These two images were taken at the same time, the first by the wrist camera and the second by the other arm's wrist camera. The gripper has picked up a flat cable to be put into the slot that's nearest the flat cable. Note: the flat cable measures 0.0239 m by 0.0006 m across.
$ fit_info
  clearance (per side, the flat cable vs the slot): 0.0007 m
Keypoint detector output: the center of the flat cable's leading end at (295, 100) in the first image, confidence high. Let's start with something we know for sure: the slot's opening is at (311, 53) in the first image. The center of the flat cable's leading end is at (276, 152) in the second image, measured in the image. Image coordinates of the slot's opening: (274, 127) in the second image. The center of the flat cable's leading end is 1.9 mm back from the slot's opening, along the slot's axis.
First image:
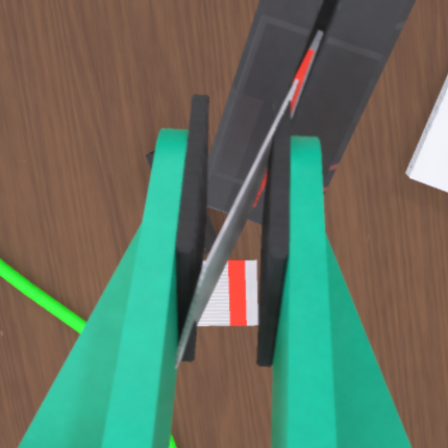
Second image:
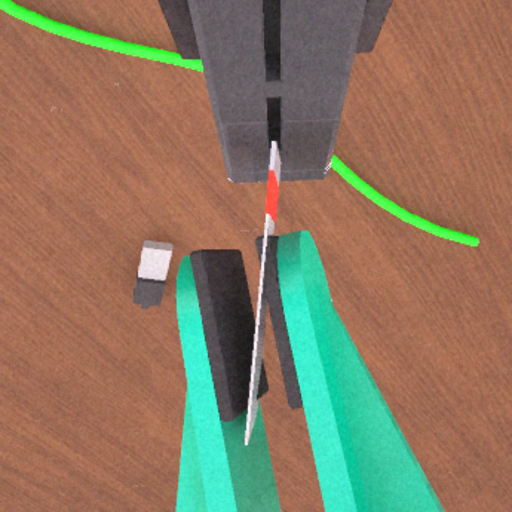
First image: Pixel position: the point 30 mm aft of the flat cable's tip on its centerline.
(218, 261)

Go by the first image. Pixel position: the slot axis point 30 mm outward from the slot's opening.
(280, 195)

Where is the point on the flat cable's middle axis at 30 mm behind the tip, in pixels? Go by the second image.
(258, 356)

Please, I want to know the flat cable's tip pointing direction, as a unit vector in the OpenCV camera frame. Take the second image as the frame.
[0.09, -0.98, 0.18]

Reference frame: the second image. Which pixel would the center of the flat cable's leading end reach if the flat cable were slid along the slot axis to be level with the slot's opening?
(276, 140)

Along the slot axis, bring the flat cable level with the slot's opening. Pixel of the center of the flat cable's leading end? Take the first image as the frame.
(297, 92)

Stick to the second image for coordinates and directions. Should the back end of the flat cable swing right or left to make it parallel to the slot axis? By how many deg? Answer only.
right, 8 deg

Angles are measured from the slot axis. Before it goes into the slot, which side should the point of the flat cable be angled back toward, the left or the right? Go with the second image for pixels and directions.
It should be angled back toward the left.

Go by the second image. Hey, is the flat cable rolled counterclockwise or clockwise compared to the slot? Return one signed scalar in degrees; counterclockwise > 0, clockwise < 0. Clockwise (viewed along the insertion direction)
1

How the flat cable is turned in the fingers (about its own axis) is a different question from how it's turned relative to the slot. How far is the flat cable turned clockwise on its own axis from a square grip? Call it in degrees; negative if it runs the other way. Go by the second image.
10

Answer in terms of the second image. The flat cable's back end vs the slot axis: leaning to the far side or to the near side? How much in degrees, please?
far side, 9 deg

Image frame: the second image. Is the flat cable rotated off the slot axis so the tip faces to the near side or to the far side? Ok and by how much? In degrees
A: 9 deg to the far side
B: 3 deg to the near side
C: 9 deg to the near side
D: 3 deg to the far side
C

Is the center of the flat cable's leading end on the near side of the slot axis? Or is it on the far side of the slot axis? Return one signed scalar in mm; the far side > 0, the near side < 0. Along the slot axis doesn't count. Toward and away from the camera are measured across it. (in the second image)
6.4

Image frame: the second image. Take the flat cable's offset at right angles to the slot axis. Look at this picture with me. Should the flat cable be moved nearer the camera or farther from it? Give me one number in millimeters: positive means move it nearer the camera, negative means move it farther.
+6.4 mm

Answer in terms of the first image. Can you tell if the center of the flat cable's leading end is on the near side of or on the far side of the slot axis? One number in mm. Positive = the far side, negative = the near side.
6.4

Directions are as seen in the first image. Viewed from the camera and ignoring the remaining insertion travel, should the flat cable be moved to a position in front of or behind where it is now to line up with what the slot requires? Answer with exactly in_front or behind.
in_front
